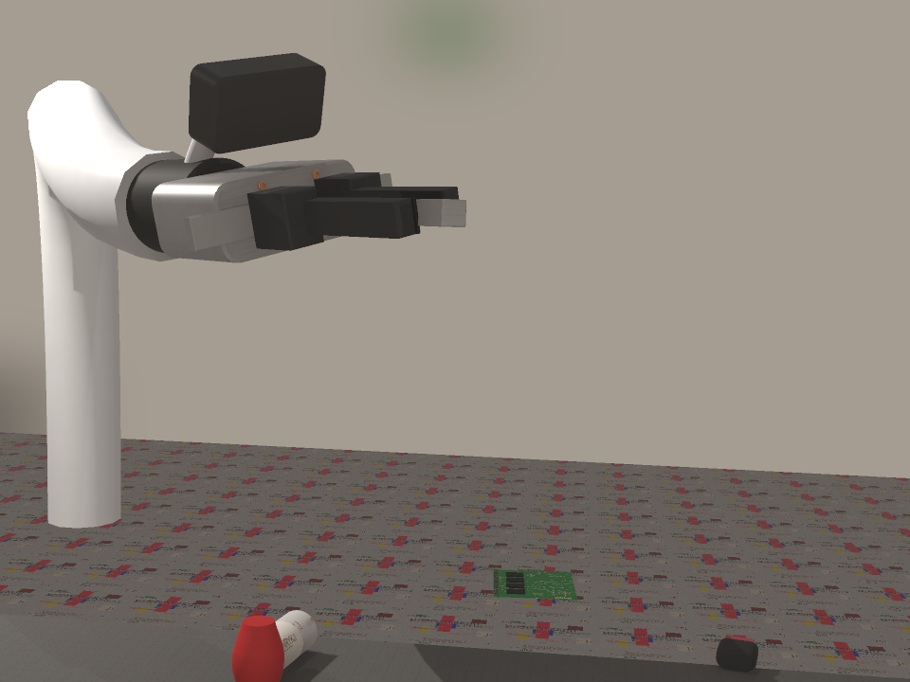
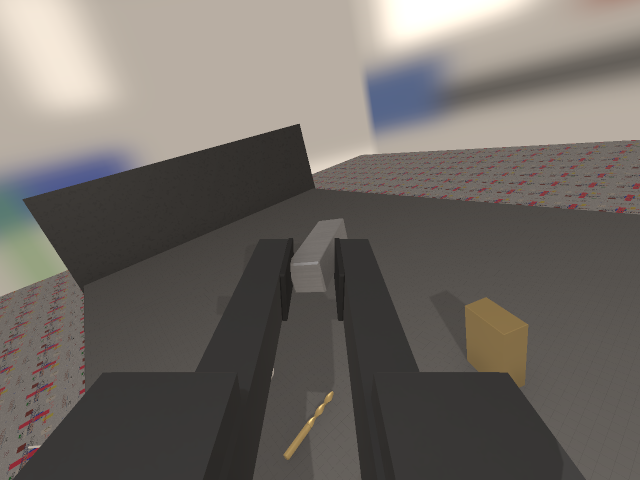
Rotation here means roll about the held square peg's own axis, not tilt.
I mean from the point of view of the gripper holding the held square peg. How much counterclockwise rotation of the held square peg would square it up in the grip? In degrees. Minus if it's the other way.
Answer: -13
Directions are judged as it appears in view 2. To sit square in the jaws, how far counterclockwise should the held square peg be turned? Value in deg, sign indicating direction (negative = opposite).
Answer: -13
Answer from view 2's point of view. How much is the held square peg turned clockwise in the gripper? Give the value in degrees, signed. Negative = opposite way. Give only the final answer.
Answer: -13
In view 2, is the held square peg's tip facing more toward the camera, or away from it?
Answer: away
